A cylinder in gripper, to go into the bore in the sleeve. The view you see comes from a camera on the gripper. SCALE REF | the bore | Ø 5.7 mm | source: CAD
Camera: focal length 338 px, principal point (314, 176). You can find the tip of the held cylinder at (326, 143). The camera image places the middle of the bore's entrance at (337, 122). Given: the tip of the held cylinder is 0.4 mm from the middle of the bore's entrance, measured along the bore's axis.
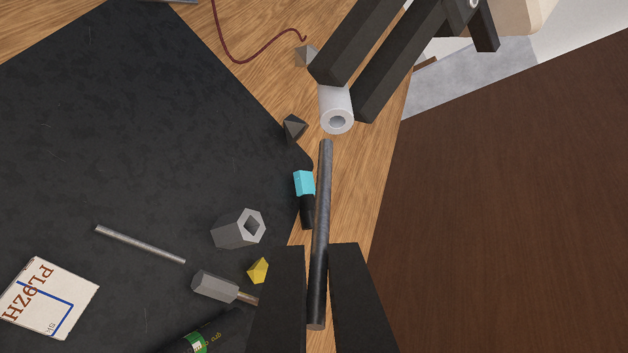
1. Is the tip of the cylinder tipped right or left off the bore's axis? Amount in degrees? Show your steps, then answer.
Tip at (326, 143)
50 mm back along its center line: (318, 267)
If it were straight, that would be at (337, 267)
The difference has a component of 18.9 px left
At about 3.6 px/mm, that's 18.9 / 3.6 = 5.2 mm
Its rear end leans asin(5.2 / 50) = 6° that way, so its tip points right
So: right, 6 deg
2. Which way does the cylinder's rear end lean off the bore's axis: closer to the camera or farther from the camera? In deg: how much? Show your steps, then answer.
Tip at (326, 143)
50 mm back along its center line: (318, 267)
If it were straight, that would be at (337, 267)
The difference has a component of 1.1 px closer to the camera
At about 1.64 px/mm, that's 1.1 / 1.64 = 0.7 mm
Its rear end leans asin(0.7 / 50) = 1° that way, so its tip points farther from the camera
So: closer, 1 deg
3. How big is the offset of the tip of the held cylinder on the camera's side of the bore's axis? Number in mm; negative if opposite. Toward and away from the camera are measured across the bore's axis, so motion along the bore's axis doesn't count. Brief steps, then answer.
Tip at (326, 143), bore at (337, 122)
Gap along the axis ≈ 0.4 mm
Pushed straight in, it lands at (326, 142)
Its miss has a component of 19.1 px farther from the camera
Scale that way ≈ 2.06 px/mm
Offset = 19.1 / 2.06 = 9.3 mm
So: -9.3
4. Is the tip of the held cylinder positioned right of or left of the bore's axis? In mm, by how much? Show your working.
Tip at (326, 143), bore at (337, 122)
Gap along the axis ≈ 0.4 mm
Pushed straight in, it lands at (326, 142)
Its miss has a component of 12.9 px left
Scale that way ≈ 2.75 px/mm
Offset = 12.9 / 2.75 = 4.7 mm
So: left, 4.7 mm
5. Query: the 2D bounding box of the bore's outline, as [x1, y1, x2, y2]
[329, 115, 345, 128]
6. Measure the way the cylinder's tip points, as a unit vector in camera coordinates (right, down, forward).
[0.07, -0.75, 0.66]
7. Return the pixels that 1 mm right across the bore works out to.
2.8
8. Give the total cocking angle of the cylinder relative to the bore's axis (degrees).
6 deg
